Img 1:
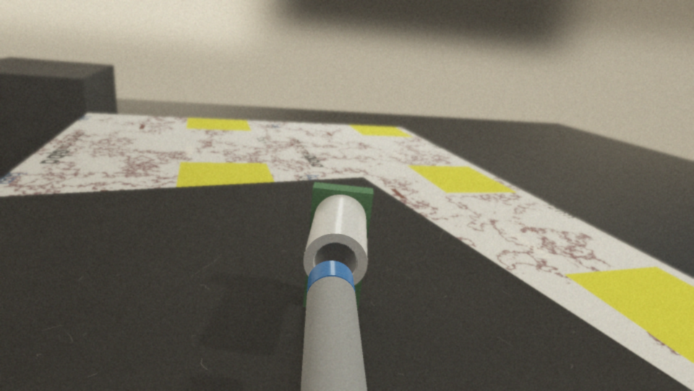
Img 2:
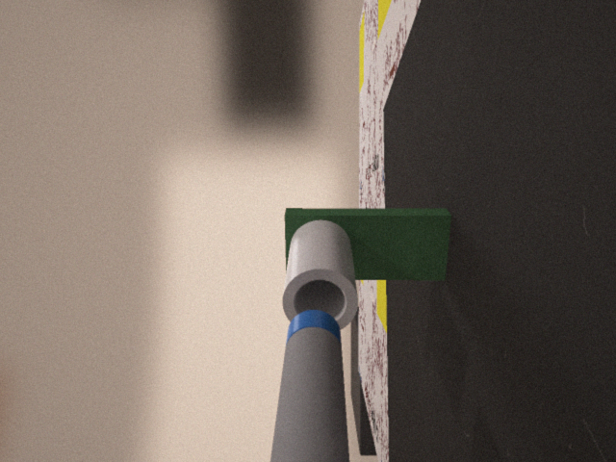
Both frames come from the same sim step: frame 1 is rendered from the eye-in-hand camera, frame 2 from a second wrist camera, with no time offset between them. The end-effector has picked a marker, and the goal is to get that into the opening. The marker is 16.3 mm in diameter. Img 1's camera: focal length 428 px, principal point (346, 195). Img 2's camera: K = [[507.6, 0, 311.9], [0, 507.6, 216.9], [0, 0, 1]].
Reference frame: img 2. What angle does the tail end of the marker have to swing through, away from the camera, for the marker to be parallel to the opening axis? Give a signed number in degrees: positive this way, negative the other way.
4

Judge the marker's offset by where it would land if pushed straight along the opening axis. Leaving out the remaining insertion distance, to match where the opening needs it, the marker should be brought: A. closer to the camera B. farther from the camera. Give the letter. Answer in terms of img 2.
A

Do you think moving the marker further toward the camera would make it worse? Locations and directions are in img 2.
No
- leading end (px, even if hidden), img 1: (330, 279)
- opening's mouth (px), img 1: (335, 262)
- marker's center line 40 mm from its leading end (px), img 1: (332, 356)
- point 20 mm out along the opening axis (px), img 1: (332, 290)
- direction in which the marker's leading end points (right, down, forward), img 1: [-0.05, -0.34, 0.94]
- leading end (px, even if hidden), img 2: (314, 332)
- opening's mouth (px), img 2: (320, 302)
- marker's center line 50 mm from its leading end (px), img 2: (310, 448)
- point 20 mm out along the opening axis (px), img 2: (319, 336)
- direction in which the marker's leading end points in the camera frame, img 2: [0.02, -0.28, 0.96]
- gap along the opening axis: 16.0 mm
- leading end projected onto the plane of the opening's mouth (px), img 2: (314, 305)
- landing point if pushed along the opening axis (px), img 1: (333, 258)

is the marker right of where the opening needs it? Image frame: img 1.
no
